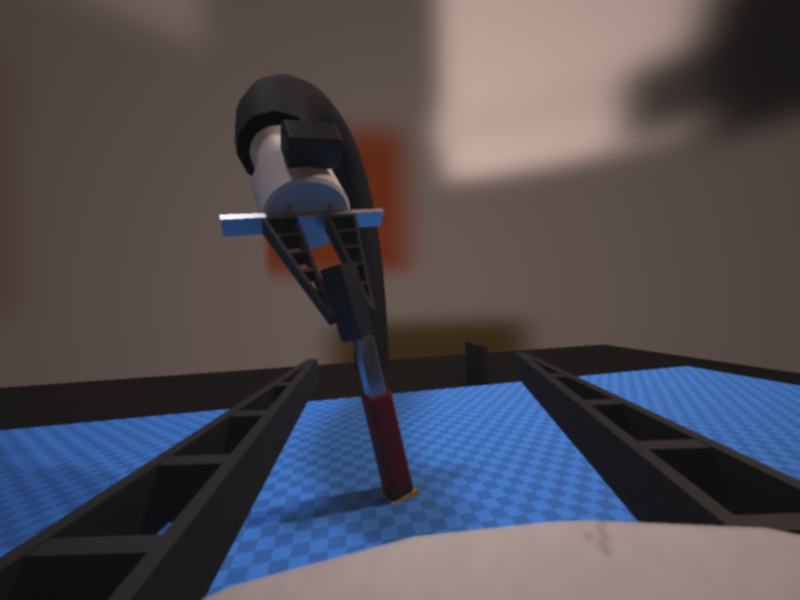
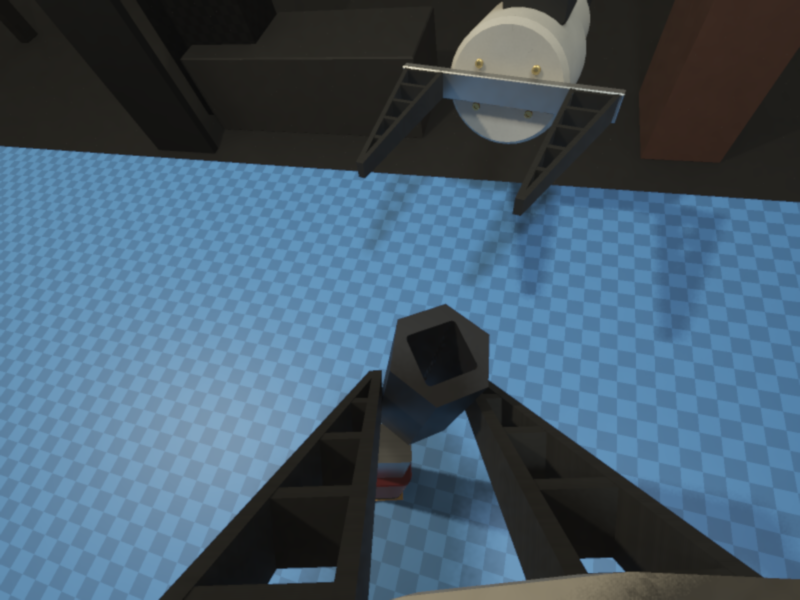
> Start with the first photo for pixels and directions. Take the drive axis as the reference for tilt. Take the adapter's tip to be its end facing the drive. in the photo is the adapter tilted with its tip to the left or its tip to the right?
right

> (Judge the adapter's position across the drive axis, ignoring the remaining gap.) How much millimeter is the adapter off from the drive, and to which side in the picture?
3 mm to the left

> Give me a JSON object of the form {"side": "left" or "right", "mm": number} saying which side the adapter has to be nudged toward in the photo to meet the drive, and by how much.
{"side": "right", "mm": 3}

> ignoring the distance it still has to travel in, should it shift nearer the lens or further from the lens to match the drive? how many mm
further from the lens, 13 mm

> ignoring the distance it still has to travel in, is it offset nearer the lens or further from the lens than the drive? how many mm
nearer the lens, 13 mm
